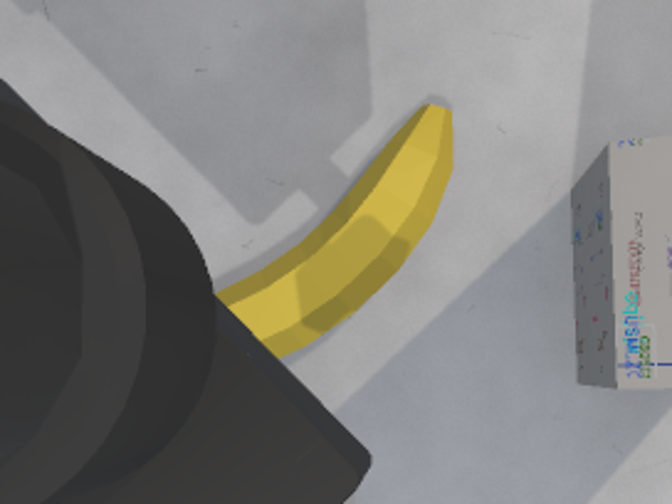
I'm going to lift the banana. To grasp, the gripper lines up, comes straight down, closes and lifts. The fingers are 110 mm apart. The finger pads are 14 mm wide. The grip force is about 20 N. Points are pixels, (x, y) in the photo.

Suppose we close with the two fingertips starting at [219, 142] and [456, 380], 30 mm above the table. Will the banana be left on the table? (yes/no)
yes
